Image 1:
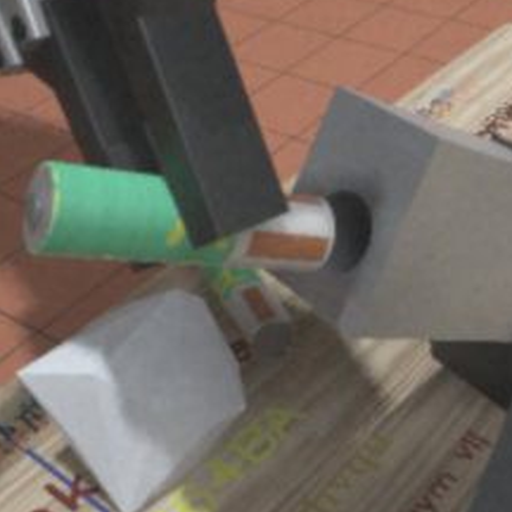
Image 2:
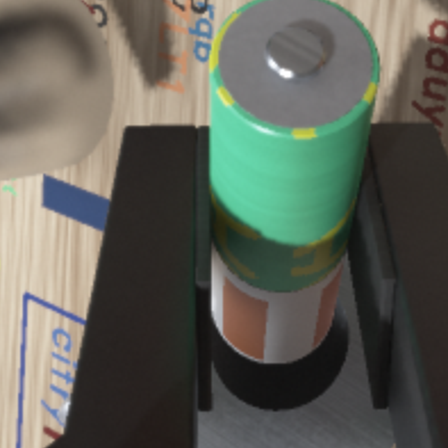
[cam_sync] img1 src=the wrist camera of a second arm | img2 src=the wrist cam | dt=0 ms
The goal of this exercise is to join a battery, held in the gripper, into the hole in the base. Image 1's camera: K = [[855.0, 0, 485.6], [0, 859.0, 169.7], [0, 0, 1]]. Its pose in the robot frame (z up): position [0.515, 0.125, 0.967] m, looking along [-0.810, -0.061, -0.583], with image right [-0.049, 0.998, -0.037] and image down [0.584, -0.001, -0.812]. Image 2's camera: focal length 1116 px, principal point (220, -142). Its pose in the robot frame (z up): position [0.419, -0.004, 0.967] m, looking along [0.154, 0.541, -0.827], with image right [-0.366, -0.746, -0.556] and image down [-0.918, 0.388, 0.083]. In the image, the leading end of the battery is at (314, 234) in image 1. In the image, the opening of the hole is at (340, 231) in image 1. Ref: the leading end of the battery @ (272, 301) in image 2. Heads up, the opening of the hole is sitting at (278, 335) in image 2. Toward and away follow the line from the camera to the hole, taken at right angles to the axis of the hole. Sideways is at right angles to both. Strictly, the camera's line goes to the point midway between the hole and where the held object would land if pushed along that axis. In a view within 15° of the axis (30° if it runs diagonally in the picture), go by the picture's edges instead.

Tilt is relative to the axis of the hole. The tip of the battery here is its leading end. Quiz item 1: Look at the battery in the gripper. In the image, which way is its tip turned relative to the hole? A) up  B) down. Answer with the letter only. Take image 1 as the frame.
A
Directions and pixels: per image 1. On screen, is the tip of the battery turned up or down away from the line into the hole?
up
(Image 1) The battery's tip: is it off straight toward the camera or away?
Toward, by 11.0°.
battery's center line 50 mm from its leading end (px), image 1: (38, 207)
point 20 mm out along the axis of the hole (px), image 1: (263, 219)
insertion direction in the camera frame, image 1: [0.55, 0.17, 0.81]
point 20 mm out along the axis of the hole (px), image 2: (249, 263)
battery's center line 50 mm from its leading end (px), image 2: (295, 58)
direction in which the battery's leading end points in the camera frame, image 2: [0.00, 0.69, 0.73]
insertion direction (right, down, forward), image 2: [0.19, 0.68, 0.71]
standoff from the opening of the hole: 7 mm
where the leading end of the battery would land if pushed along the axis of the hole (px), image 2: (281, 324)
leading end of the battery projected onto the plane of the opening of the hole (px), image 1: (338, 238)
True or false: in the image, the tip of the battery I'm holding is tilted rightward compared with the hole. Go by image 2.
False
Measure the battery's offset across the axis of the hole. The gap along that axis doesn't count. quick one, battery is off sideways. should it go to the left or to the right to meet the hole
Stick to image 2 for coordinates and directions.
to the left
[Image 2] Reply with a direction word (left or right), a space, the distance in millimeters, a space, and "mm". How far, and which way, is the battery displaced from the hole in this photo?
right 1 mm
